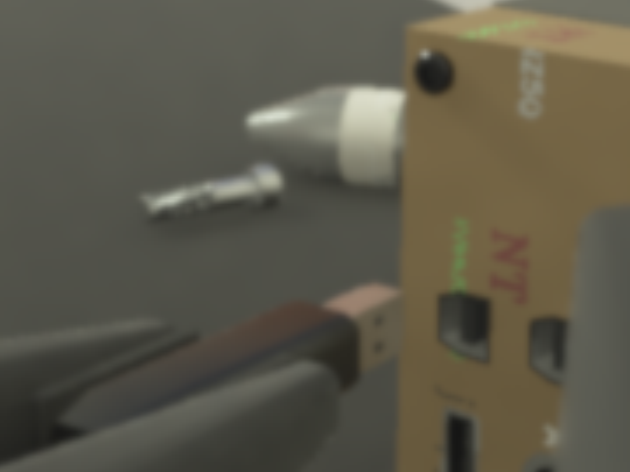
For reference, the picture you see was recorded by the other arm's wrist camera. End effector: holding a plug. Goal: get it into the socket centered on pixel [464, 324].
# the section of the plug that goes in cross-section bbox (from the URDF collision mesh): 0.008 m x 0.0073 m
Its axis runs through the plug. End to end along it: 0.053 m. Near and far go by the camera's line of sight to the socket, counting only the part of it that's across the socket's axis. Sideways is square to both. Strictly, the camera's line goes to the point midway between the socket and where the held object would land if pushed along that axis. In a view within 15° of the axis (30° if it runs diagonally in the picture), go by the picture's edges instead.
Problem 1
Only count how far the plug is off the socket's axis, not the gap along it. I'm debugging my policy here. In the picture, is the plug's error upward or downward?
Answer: Upward
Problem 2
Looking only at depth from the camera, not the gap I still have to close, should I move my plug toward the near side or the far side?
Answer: Toward the far side.
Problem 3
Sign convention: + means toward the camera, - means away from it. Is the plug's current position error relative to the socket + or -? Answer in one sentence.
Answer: The error is +.
